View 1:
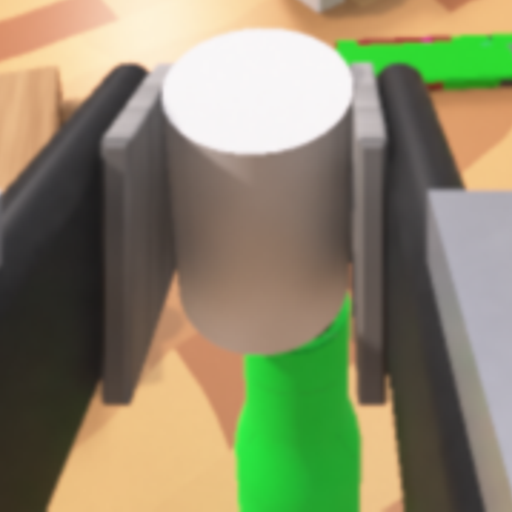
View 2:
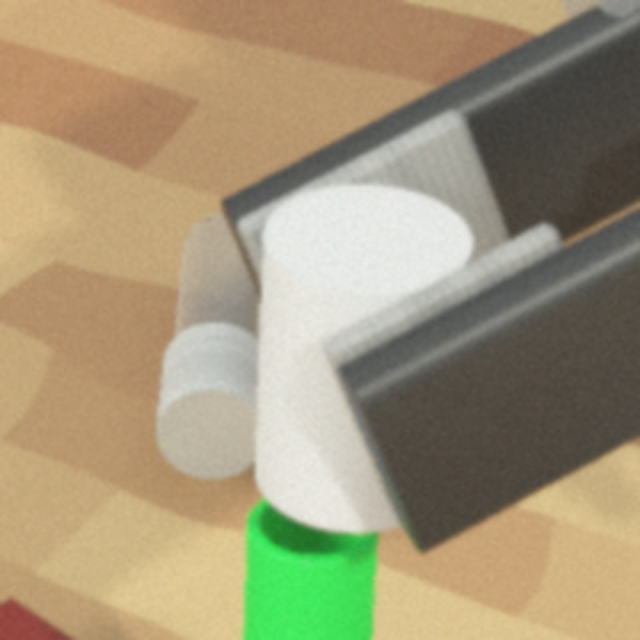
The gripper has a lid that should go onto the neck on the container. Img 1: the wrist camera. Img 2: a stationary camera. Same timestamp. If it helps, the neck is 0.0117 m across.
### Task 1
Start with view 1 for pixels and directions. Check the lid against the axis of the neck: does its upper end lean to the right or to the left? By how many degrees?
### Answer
0°

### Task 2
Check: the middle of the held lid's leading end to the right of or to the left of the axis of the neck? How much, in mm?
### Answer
3 mm left

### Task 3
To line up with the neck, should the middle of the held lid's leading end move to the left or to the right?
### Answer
Right

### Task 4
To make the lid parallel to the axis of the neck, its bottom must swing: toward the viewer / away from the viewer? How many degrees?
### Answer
0°

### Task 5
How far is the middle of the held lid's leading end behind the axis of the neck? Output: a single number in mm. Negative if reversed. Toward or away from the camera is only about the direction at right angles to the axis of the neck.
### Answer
-2

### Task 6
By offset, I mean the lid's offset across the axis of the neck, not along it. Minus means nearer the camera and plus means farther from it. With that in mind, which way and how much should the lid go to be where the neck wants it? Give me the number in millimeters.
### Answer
+2 mm
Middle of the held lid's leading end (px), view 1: (264, 277)
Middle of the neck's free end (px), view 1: (296, 301)
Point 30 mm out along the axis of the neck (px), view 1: (292, 71)
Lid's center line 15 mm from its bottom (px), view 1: (260, 161)
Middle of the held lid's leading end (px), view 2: (355, 475)
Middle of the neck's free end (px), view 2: (312, 523)
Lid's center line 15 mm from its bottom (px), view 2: (363, 329)
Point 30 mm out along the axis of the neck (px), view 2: (325, 231)
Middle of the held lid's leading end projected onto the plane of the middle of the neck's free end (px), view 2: (352, 537)
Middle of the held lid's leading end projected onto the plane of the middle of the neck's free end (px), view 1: (266, 323)

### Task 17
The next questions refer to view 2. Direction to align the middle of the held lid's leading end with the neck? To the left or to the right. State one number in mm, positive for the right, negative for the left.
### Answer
-4
